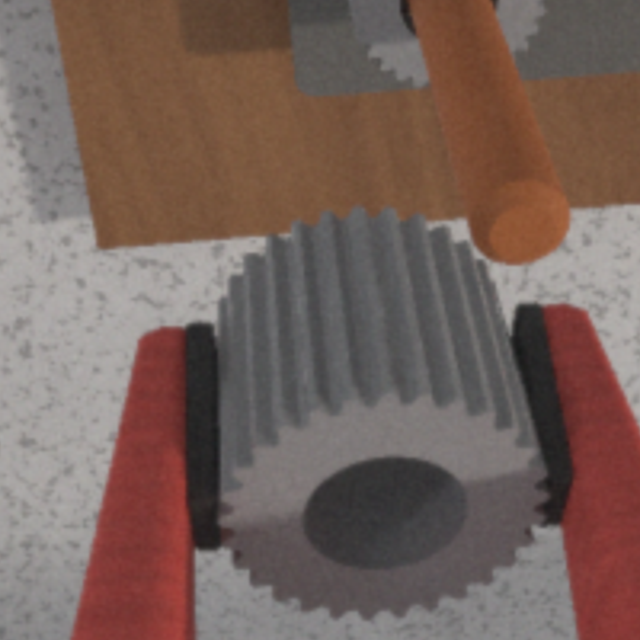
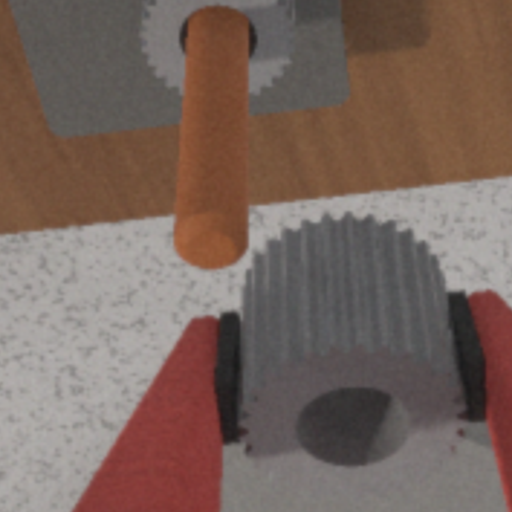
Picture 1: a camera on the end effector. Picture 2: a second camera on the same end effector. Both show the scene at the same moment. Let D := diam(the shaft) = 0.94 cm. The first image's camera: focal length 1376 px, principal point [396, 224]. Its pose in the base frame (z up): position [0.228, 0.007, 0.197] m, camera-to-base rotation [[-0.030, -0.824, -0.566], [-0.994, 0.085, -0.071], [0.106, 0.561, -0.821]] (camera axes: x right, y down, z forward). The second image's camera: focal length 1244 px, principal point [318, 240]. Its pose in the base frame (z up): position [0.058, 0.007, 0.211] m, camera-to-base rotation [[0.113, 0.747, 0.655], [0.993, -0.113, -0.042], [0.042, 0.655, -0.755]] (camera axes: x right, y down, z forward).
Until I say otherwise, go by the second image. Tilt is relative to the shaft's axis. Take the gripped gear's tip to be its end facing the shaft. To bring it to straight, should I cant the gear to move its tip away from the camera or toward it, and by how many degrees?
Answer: Tip toward the camera, 2.5°
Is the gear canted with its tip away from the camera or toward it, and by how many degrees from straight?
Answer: Tip away from the camera, 2.5°
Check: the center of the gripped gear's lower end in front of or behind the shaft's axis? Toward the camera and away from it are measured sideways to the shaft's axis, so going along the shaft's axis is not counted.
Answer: In front
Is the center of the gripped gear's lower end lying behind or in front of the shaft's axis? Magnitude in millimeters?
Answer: In front, 2.0 mm
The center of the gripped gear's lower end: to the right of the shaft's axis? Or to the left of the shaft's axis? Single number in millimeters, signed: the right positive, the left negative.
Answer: 15.7
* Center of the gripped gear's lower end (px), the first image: [358, 320]
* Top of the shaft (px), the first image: [523, 233]
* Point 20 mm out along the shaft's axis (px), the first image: [570, 379]
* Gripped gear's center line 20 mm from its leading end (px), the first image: [384, 502]
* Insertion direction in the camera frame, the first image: [-0.11, -0.56, 0.82]
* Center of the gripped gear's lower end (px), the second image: [343, 292]
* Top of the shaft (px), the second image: [210, 250]
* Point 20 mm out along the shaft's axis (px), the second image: [206, 370]
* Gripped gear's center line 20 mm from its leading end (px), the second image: [352, 419]
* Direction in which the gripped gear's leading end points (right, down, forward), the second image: [-0.03, -0.62, 0.78]
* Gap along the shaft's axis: 10.2 mm
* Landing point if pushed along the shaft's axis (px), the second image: [338, 235]
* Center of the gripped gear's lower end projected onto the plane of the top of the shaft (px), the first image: [348, 250]
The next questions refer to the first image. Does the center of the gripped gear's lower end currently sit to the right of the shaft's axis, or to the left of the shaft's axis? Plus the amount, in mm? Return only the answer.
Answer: Left, 15.6 mm
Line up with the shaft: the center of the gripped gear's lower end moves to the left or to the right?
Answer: Right
